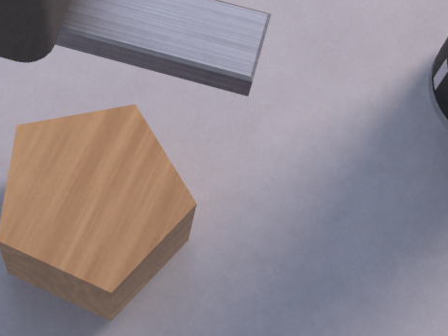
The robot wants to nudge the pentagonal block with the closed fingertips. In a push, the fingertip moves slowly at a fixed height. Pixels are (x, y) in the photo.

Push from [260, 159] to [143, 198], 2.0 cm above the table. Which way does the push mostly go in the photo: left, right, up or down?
left

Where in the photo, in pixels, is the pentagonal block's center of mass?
[92, 211]

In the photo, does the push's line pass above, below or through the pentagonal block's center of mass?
Through it

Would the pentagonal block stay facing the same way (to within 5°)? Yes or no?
Yes
